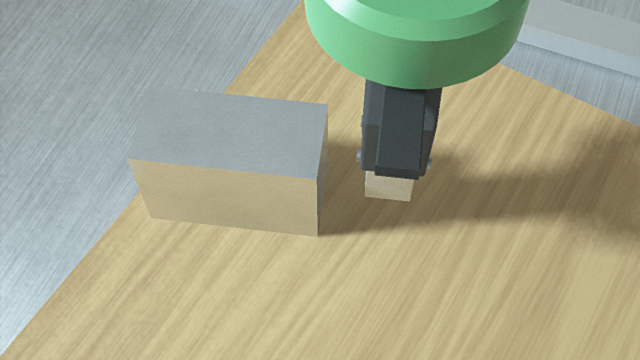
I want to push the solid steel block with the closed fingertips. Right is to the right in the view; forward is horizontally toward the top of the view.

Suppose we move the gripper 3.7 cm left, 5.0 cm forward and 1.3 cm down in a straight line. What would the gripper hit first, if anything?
The solid steel block
